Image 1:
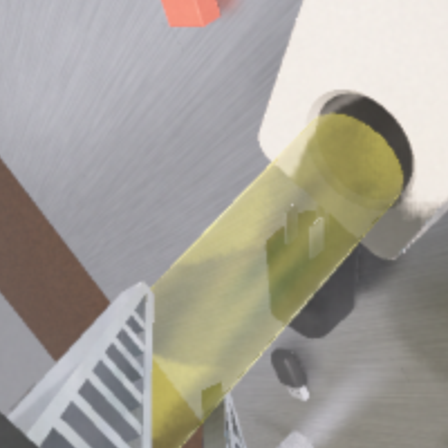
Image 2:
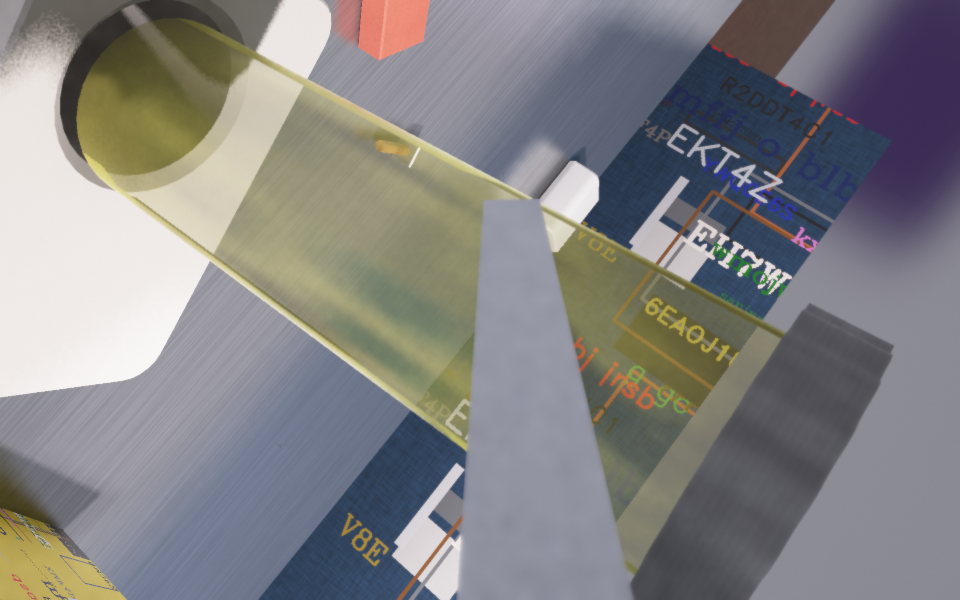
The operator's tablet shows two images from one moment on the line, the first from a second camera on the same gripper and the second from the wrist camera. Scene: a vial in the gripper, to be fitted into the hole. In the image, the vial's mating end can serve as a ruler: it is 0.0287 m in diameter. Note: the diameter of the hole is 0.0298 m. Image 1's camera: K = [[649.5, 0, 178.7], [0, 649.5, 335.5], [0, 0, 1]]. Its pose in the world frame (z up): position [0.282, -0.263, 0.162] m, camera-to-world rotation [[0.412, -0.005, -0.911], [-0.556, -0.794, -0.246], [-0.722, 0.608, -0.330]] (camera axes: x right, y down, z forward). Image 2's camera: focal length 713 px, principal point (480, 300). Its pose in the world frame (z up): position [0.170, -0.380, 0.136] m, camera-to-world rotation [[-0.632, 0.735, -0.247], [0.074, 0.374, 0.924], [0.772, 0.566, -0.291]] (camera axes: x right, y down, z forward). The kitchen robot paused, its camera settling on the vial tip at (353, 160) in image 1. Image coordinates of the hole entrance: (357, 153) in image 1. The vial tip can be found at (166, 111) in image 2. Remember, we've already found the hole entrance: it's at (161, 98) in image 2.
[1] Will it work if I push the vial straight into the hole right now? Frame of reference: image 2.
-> Not yet. Tilt the vial's back end 4° toward the bottom of the picture and 7° to the far side, pivoting on its tip. Move the vial 1.0 mm toward the top of the picture and 0.8 mm to the far side. Then guide it straight in.
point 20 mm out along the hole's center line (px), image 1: (305, 195)
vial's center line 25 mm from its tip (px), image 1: (293, 226)
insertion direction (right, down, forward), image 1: [0.72, -0.61, 0.33]
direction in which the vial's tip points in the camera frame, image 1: [0.65, -0.71, 0.26]
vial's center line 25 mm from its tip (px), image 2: (273, 178)
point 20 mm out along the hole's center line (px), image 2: (248, 163)
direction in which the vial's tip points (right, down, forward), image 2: [-0.78, -0.48, 0.40]
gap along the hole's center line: 3.1 mm
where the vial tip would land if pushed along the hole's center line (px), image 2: (154, 101)
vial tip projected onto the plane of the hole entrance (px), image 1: (361, 153)
